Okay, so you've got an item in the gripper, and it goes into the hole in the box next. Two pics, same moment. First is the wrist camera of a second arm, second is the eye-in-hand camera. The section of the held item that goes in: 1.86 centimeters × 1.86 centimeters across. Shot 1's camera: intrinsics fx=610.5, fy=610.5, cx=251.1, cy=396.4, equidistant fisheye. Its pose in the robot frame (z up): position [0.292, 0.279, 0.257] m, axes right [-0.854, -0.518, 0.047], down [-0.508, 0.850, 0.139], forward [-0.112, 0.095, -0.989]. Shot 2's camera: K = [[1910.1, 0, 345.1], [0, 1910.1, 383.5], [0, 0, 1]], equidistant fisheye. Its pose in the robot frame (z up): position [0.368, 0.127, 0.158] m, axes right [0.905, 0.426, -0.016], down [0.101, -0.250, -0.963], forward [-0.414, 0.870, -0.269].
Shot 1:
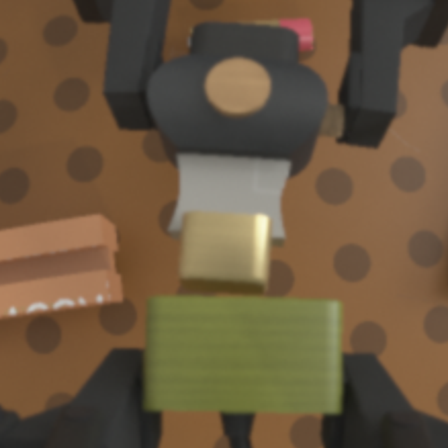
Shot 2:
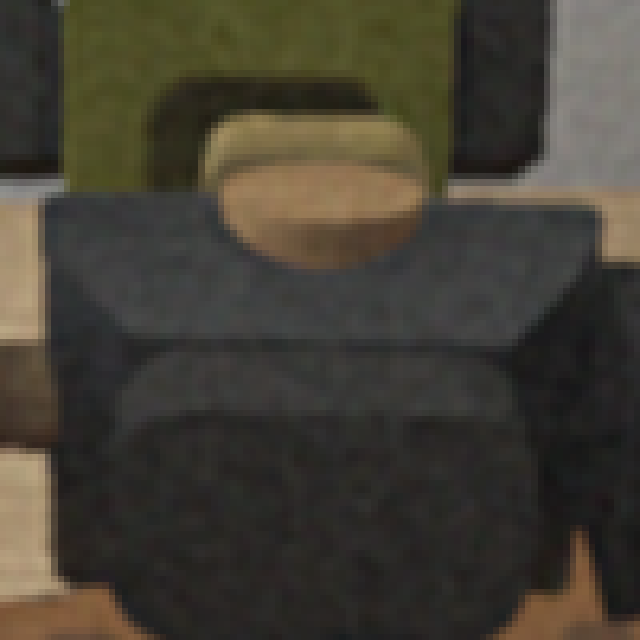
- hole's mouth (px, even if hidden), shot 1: (239, 313)
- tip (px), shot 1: (222, 287)
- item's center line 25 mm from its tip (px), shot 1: (232, 176)
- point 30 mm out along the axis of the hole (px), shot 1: (242, 178)
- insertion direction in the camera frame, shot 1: [-0.02, 1.00, 0.01]
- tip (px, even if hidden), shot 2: (312, 218)
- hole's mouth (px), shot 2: (267, 198)
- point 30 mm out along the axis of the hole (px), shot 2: (284, 315)
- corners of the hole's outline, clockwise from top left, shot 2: (149, 84), (388, 85), (380, 308), (150, 309)
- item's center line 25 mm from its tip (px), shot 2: (315, 319)
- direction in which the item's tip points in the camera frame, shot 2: [-0.02, -0.38, 0.92]
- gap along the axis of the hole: 5.6 mm
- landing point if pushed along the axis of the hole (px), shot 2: (308, 199)
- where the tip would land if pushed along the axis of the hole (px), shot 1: (222, 313)

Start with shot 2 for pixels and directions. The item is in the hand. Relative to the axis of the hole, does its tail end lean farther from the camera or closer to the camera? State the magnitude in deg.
1° closer

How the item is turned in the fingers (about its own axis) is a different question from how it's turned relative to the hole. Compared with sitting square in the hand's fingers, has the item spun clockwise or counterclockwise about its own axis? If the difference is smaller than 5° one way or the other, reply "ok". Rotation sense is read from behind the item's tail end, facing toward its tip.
ok

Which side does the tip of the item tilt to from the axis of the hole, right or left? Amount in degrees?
3° right

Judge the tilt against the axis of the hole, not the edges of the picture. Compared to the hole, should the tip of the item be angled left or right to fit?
Left.
